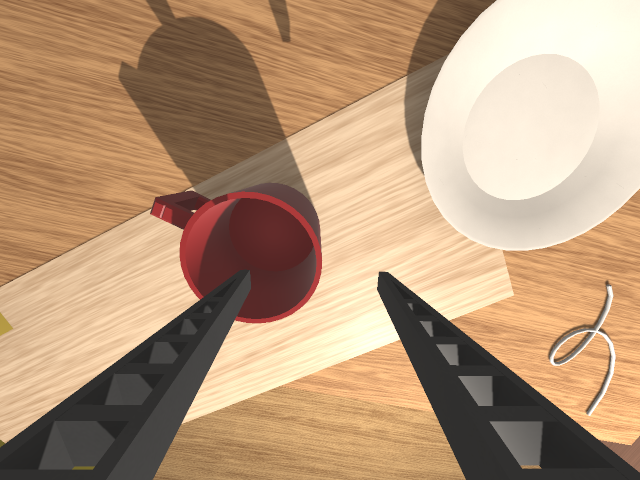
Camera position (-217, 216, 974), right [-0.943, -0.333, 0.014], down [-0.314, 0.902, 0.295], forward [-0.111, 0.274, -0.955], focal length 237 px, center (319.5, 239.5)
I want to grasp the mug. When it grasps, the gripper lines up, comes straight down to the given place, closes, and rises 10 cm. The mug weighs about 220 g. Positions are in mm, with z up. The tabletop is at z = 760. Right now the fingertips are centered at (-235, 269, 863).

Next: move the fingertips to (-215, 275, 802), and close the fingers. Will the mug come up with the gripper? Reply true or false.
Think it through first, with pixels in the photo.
Open fingertips: (244, 241) and (331, 243)
Their height above the table: 42 mm
Way in: clear.
The fingers overlap it by 37 mm from their tips.
Width at the pads: 3 mm
Once gripped, the pads press on it head-on.
Weight: about 220 g
Center of mass: (260, 237), 47 mm horizontally from the middle of where it's gripped
The pads can hold that.
Answer: true
